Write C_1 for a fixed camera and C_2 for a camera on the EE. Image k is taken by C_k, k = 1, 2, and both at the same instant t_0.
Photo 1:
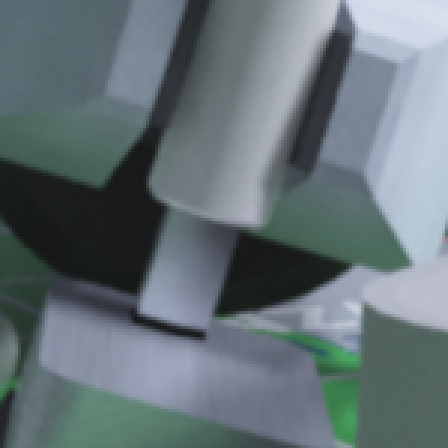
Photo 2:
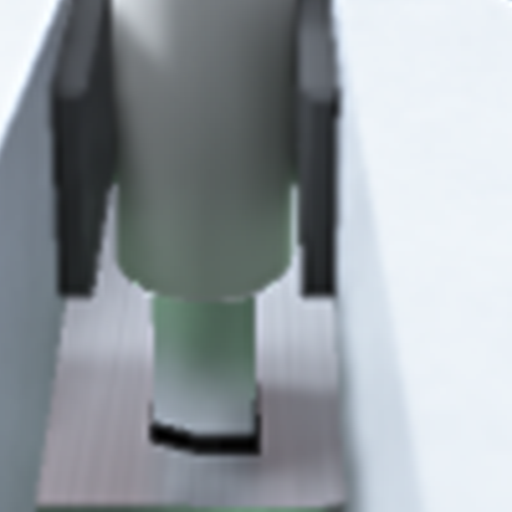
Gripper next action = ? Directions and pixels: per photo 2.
It's lined up and straight, so slide it straight in.
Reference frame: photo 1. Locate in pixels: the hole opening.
[168, 325]
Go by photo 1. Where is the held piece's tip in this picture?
[171, 316]
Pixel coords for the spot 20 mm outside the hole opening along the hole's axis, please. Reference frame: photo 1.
[228, 143]
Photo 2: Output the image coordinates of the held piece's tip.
[205, 400]
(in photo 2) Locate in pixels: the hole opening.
[205, 416]
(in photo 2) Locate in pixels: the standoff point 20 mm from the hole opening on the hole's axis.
[204, 165]
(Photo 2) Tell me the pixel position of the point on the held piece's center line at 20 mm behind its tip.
[204, 149]
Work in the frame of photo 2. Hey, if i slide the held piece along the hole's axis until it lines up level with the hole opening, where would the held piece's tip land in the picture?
[205, 413]
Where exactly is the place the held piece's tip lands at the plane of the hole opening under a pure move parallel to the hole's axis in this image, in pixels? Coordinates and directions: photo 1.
[168, 326]
